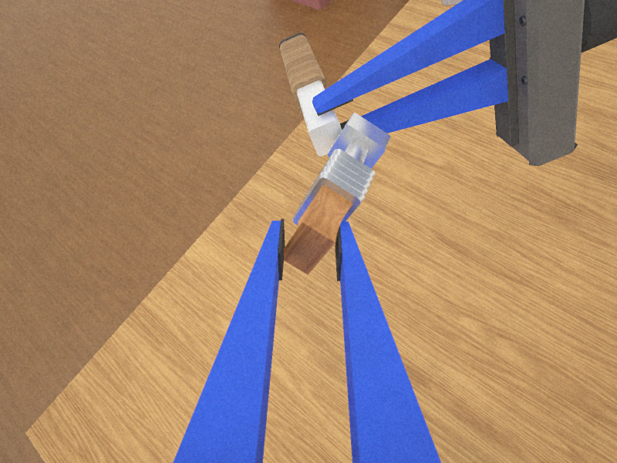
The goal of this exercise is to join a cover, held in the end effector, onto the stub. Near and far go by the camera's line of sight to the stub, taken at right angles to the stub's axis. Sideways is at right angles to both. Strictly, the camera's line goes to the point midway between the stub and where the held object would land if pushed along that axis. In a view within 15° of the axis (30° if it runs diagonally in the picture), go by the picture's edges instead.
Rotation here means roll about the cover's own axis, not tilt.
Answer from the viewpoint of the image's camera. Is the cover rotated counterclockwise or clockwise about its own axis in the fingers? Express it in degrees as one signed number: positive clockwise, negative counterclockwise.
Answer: 25
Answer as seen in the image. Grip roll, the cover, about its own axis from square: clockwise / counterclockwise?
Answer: Clockwise
